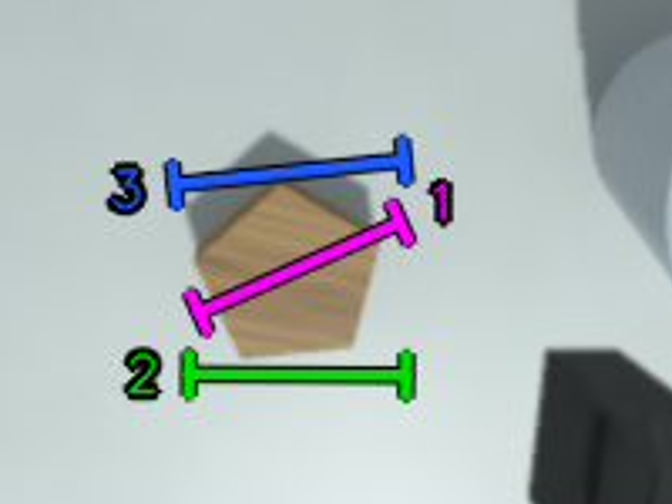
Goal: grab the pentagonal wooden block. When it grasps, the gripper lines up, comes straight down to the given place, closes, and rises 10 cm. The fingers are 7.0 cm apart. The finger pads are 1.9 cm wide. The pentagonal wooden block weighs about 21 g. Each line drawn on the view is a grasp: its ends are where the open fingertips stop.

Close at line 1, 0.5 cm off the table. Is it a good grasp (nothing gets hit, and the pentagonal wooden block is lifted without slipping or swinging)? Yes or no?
Yes
